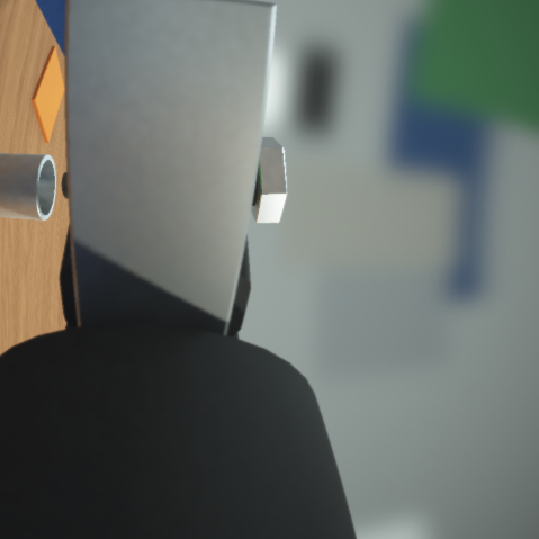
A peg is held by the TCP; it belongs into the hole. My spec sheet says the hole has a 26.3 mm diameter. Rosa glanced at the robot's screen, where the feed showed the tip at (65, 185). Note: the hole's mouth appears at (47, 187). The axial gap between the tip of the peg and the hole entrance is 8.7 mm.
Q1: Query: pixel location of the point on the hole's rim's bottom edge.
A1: (46, 215)
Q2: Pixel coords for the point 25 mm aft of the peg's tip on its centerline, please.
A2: (118, 183)
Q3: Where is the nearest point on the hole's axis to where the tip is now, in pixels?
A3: (65, 188)
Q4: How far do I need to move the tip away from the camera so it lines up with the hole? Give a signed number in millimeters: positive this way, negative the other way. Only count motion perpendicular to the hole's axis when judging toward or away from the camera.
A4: -1.3
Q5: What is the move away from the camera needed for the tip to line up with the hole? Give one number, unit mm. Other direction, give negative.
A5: -1.3
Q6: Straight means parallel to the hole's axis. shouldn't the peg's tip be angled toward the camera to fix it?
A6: yes
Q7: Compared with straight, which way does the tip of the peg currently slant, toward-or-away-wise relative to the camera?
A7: Away from the camera
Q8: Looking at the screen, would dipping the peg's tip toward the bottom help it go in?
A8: No
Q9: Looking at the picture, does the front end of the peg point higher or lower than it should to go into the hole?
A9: lower
